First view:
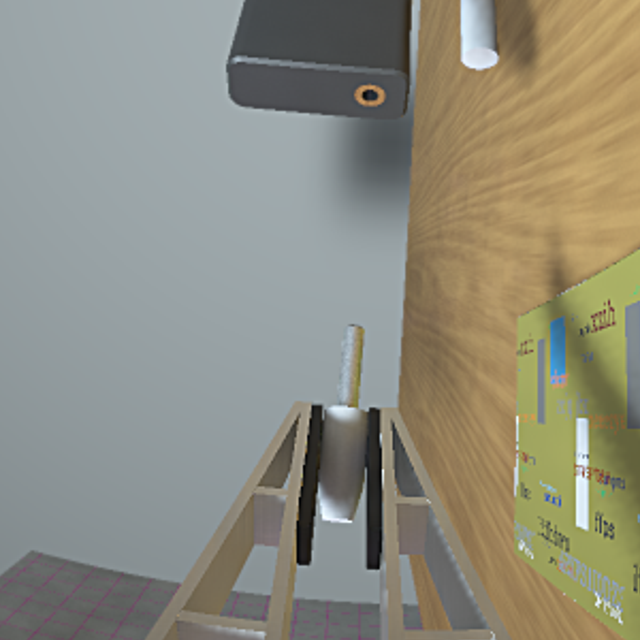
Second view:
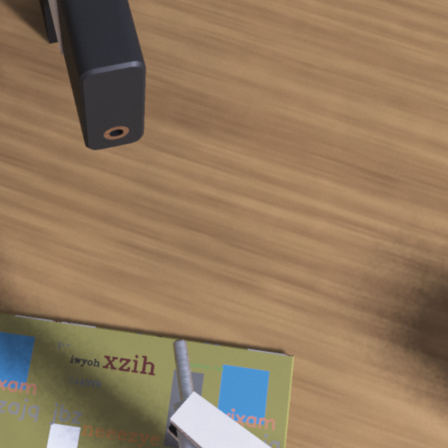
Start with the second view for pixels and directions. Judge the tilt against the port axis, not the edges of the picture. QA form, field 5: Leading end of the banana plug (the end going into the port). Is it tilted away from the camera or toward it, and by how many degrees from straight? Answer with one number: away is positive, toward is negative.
2.2°

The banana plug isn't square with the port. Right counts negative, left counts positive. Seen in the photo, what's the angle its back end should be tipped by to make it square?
-6.0°

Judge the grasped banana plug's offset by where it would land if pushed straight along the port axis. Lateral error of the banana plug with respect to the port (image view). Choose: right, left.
Right

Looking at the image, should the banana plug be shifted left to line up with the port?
Yes
